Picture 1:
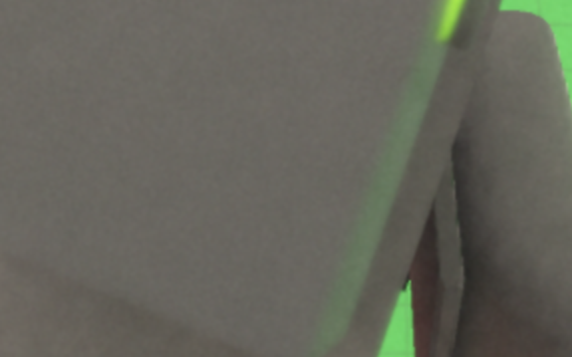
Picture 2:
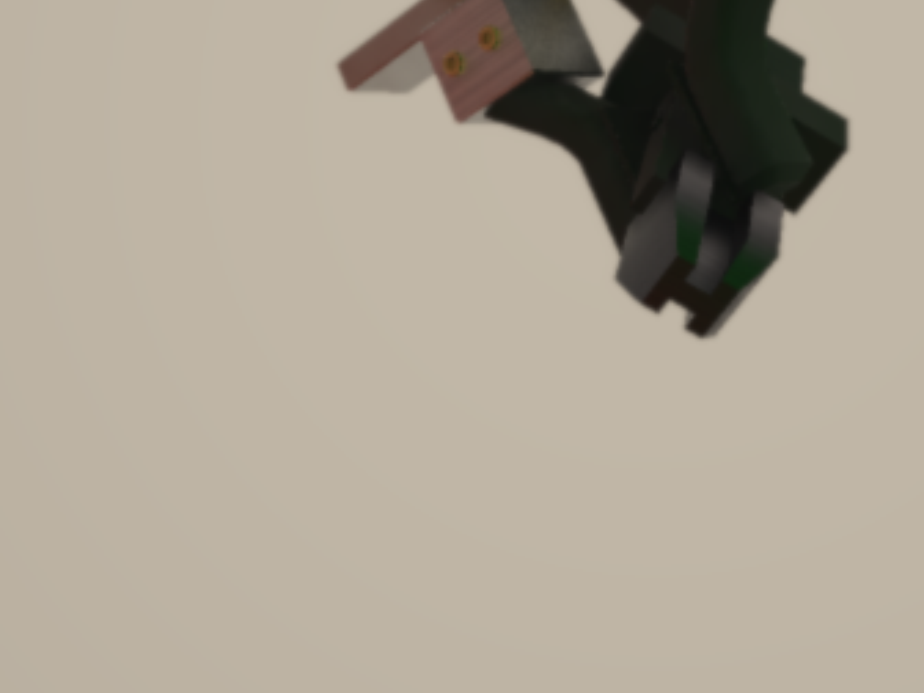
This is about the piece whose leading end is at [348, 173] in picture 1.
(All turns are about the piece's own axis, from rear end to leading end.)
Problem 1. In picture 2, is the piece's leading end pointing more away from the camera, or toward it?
Toward
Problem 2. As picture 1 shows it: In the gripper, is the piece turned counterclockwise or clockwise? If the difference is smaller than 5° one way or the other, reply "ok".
Clockwise
